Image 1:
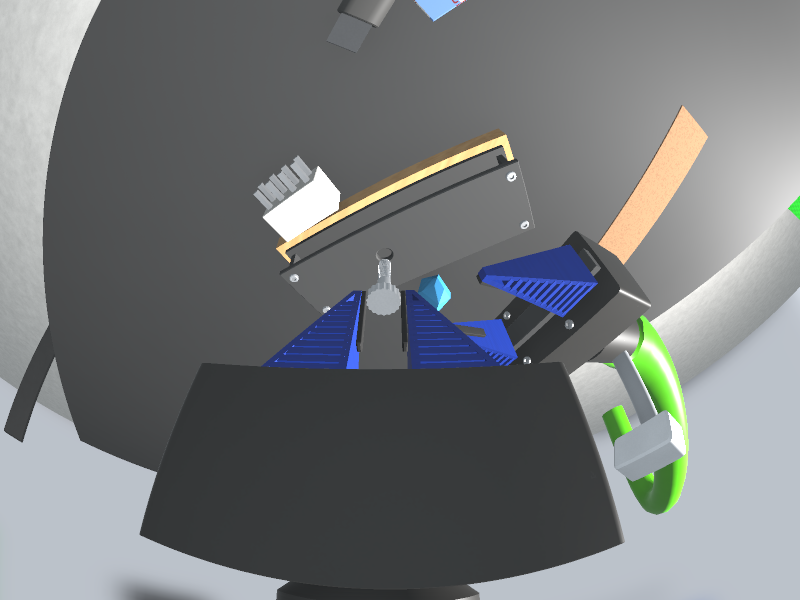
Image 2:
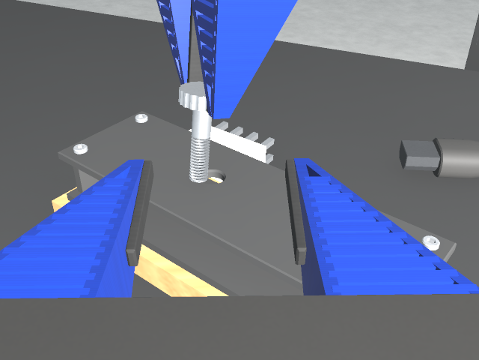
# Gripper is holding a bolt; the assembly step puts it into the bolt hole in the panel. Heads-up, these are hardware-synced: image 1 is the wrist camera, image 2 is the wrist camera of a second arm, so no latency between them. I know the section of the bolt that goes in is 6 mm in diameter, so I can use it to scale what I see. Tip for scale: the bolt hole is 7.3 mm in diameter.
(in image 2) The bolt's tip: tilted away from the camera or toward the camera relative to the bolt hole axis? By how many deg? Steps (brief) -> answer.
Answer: If it were straight, the bolt would be seen about 56° from end-on
It's seen about 63° from end-on
Its back end leans 63 - 56 = 7° away from the camera, so its tip points toward the camera
Answer: Toward, 7 degrees
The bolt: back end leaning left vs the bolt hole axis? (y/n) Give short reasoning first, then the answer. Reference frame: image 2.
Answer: Tip at (198, 178)
20 mm back along its center line: (202, 119)
If it were straight, that would be at (195, 122)
The difference has a component of 6.1 px right
At about 3.37 px/mm, that's 6.1 / 3.37 = 1.8 mm
Its back end leans asin(1.8 / 20) = 5° that way, so its tip points left
Answer: No
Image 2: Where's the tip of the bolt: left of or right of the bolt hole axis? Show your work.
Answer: Tip at (198, 178), bolt hole at (212, 176)
Gap along the axis ≈ 0.6 mm
Pushed straight in, it lands at (198, 180)
Its miss has a component of 14.4 px left
Scale that way ≈ 3.14 px/mm
Offset = 14.4 / 3.14 = 4.6 mm
Answer: Left
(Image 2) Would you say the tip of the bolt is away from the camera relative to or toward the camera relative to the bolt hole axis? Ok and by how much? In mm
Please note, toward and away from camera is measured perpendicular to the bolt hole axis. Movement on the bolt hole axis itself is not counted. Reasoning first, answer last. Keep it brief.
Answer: Image 2: tip at (198, 178), bolt hole at (212, 176)
Image 1: tip at (384, 263), bolt hole at (384, 255)
Let g be the gap along the axis, d the offset away from image 2's camera, and s the offset to the right in image 2
s ≈ -4.6 mm
In image 2 it looks -0.5 mm out along the axis: 0.83 g + 0.56 d + 0.01 s = -0.5
In image 1 it looks -0.4 mm across the axis (right is positive): -0.91 d + 0.41 s = -0.4
Solving: g = 0.6 mm, d = -1.6 mm
Answer: Toward, 1.6 mm
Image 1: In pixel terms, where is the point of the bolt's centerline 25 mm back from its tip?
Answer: (383, 295)
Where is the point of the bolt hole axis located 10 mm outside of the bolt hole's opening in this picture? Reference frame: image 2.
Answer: (211, 149)
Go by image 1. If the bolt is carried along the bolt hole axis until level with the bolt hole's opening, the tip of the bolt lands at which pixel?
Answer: (384, 262)
